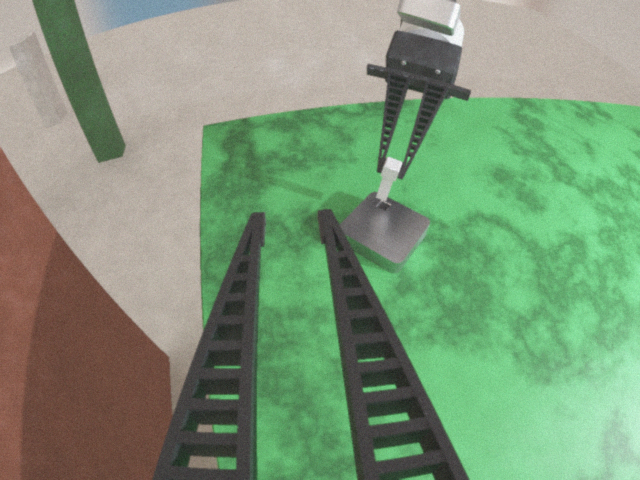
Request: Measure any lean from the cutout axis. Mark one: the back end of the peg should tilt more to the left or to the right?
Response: left

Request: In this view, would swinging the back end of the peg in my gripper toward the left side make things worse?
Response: No

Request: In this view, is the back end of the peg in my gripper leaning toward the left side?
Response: No

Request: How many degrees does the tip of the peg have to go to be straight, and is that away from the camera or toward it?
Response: 3°, toward the camera

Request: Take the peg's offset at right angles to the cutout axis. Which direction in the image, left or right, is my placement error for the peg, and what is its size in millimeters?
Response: Left, 2.9 mm

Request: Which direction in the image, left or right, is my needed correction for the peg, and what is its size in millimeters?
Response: Right, 2.9 mm

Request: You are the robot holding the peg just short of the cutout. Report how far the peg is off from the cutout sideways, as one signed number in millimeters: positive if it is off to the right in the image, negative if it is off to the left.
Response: -2.9 mm
